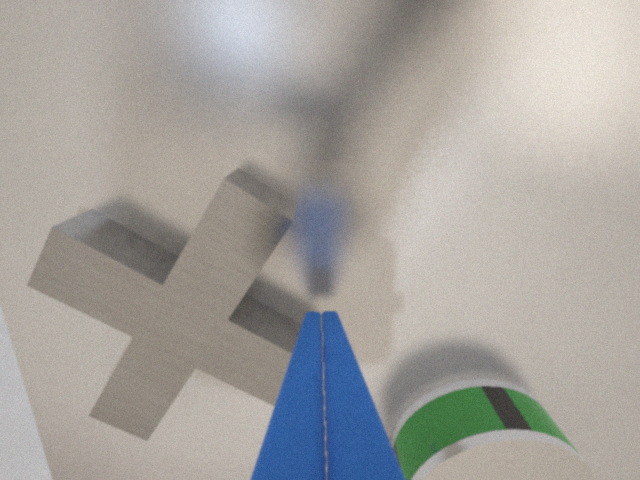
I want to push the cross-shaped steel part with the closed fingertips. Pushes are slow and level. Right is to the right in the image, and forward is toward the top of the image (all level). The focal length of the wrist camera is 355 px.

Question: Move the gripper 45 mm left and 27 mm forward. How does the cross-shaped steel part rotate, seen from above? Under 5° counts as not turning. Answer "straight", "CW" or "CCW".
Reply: CCW

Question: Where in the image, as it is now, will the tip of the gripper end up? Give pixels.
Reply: (203, 266)

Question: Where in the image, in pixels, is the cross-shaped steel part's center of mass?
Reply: (190, 312)

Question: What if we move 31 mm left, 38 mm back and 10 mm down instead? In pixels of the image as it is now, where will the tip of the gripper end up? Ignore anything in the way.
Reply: (254, 385)

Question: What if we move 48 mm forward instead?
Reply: (322, 213)

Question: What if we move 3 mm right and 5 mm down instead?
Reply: (328, 319)

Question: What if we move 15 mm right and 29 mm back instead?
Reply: (355, 384)

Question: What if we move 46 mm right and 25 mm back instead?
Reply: (427, 375)
